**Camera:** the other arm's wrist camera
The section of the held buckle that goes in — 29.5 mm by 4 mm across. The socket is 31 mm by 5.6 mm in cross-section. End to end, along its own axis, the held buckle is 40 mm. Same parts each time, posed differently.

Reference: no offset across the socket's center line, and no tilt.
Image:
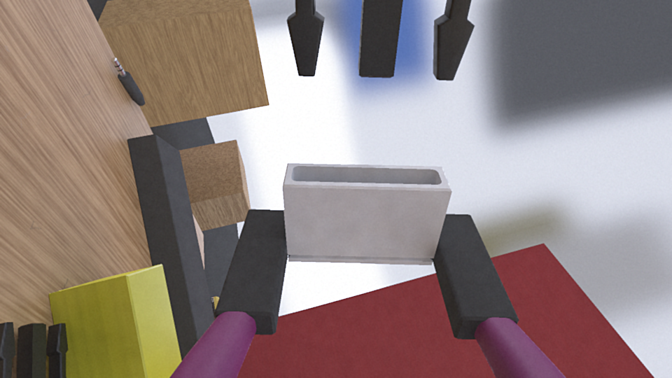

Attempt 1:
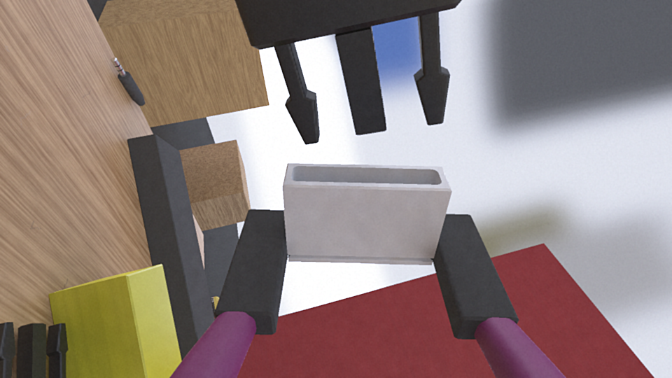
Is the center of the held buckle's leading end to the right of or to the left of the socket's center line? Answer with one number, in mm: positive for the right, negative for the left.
0.2
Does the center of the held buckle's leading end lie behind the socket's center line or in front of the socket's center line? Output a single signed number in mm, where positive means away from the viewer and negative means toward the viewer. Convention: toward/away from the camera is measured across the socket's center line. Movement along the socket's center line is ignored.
0.4
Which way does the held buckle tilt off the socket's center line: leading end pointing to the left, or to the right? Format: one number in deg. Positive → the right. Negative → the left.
14
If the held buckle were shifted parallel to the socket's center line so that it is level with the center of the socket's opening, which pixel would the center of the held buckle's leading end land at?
(367, 173)
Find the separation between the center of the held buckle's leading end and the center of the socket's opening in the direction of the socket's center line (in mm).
10.4

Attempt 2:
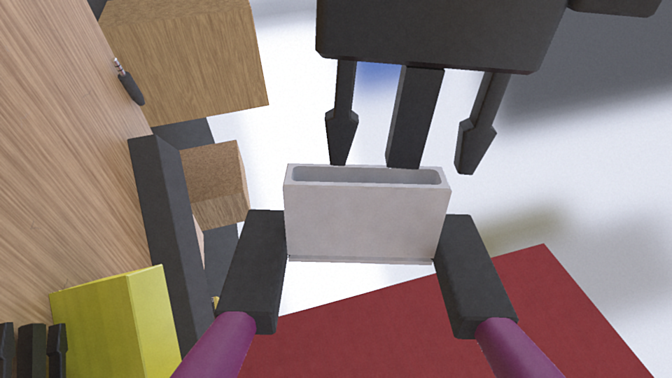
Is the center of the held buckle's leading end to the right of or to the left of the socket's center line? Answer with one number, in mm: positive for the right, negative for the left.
6.5
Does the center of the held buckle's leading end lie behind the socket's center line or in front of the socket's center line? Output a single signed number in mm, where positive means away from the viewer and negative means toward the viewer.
-4.7
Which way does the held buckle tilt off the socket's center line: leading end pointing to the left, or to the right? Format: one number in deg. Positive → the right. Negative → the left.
-3
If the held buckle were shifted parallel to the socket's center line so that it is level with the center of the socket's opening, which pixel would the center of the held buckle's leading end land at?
(396, 192)
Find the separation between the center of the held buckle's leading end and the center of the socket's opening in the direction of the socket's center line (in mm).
6.6

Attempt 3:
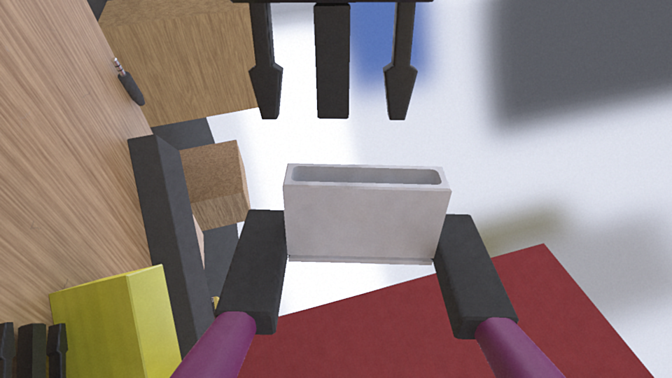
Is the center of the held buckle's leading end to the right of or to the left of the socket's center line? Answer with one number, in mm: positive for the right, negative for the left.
-7.1
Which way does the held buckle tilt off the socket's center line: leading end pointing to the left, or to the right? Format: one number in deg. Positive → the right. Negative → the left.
2
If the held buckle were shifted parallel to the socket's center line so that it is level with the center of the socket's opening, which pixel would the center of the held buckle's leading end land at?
(332, 173)
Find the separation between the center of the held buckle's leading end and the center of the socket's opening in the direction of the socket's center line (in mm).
13.0

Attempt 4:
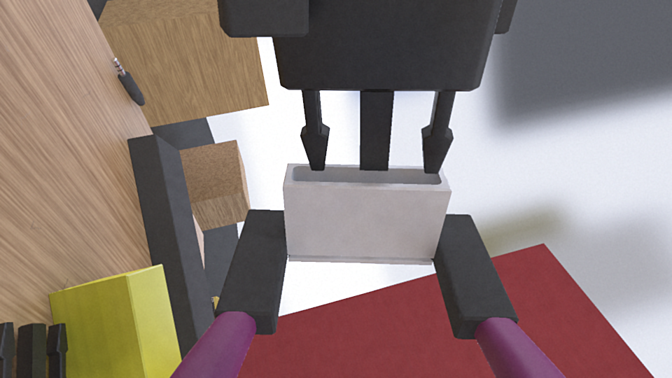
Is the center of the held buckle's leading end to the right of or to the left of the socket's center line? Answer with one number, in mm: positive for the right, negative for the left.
1.4
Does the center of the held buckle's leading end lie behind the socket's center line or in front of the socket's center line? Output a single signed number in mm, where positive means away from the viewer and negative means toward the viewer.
2.0
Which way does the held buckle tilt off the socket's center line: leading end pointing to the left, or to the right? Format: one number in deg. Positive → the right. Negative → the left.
3
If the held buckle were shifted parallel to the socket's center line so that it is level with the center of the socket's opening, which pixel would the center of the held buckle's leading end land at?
(373, 170)
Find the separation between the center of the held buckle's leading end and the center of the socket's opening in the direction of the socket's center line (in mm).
1.1
